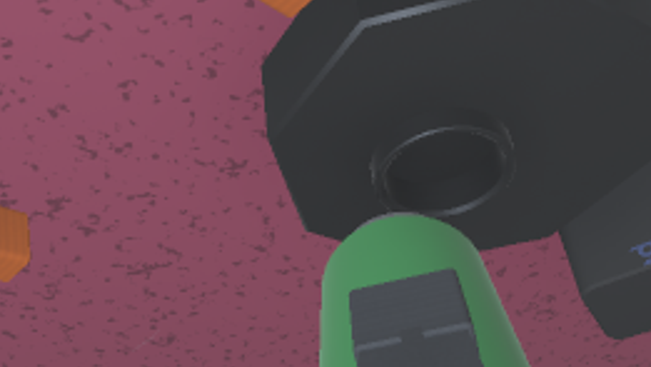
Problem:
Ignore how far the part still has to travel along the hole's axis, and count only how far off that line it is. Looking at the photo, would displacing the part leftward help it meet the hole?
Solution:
No

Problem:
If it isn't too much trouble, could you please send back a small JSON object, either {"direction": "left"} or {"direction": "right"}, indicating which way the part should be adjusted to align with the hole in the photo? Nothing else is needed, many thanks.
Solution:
{"direction": "right"}

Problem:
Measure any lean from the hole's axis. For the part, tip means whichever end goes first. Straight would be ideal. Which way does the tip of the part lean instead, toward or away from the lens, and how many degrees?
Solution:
Away from the lens, 25.9°

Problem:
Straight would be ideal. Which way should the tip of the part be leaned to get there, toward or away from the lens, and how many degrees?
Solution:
Toward the lens, 25.9°

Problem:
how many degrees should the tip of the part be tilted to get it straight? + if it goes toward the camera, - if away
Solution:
+25.9°

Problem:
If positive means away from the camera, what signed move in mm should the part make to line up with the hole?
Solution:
-4.9 mm
